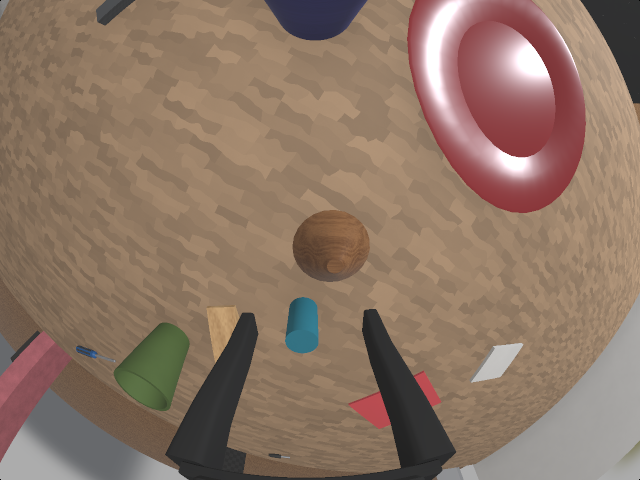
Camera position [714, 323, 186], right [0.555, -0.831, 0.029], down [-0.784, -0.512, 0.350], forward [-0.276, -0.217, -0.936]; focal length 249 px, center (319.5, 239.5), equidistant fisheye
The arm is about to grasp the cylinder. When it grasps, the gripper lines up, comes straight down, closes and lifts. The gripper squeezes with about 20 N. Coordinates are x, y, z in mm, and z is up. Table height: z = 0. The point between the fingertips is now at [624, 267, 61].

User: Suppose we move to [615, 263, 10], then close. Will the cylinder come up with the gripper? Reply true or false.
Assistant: false
